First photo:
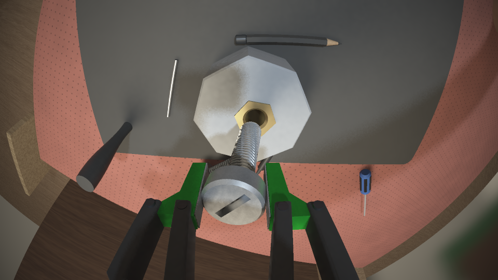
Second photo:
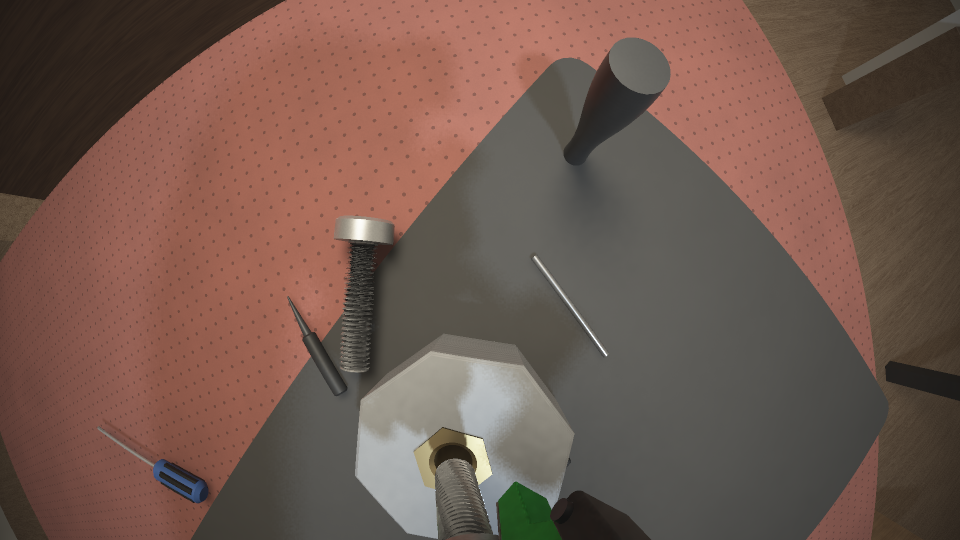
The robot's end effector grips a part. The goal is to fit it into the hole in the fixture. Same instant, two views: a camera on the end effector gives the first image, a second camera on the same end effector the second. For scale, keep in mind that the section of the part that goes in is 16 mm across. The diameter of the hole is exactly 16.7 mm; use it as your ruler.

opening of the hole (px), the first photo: (255, 119)
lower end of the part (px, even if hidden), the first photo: (251, 130)
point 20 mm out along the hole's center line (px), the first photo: (256, 132)
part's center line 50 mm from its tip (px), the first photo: (240, 171)
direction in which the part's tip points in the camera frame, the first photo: [0.13, -0.49, 0.86]
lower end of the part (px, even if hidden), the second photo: (454, 475)
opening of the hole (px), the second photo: (452, 463)
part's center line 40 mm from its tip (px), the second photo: (464, 529)
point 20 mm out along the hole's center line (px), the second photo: (448, 486)
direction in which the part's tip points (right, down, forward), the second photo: [-0.12, 0.07, 0.99]
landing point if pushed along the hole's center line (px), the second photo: (457, 457)
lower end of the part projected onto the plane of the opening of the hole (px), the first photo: (250, 119)
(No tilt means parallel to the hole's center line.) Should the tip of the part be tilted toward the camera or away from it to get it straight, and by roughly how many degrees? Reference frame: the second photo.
Toward the camera, 5°
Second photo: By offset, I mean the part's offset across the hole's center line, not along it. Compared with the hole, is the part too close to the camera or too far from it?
Too close
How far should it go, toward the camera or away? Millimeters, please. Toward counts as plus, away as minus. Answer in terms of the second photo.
-3.7 mm
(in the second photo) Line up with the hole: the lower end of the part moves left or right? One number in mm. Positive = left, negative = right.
+1.6
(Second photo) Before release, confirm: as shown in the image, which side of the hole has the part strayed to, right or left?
Right
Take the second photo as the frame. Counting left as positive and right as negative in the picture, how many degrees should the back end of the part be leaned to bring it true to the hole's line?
8°
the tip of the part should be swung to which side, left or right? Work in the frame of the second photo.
right
